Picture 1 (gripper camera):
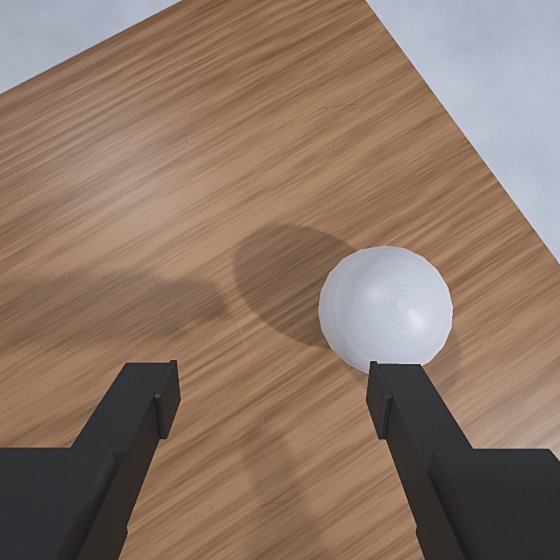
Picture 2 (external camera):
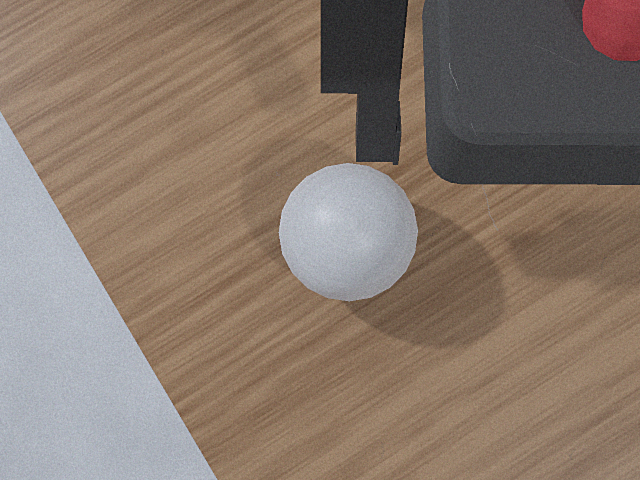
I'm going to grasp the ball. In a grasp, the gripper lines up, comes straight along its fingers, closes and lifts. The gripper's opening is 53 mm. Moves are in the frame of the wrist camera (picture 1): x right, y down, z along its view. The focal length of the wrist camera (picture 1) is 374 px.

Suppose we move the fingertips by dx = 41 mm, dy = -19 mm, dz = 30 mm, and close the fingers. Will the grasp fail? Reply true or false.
false

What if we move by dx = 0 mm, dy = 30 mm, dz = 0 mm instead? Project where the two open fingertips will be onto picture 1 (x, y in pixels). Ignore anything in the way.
(179, 486) and (367, 486)

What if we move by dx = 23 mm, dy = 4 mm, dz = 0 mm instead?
(262, 395) and (450, 396)

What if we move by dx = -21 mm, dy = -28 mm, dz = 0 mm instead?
(104, 279) and (293, 281)

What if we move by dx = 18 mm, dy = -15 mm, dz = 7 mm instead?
(245, 324) and (420, 325)
